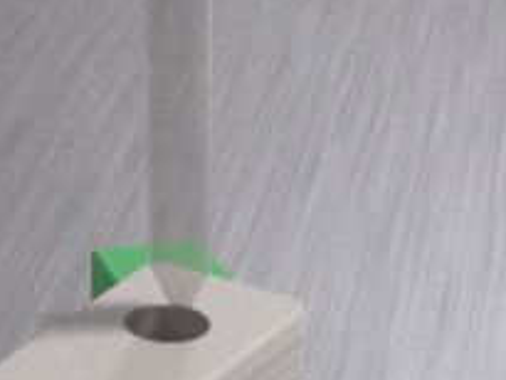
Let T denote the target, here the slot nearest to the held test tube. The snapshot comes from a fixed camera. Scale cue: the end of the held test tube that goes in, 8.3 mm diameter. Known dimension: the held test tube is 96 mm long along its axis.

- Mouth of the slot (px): [167, 323]
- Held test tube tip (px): [180, 312]
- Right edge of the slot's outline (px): [211, 324]
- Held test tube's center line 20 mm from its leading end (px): [179, 178]
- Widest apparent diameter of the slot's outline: 87 px
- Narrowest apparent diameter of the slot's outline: 39 px
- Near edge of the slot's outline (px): [167, 343]
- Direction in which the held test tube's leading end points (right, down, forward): [0.06, 0.96, 0.29]

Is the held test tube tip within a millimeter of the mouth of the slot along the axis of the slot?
Yes
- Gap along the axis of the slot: 0 mm
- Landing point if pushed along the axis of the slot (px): [180, 313]

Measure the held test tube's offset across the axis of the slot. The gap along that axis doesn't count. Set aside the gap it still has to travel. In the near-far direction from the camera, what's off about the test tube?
It's too far from the camera.

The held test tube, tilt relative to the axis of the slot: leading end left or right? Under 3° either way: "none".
none
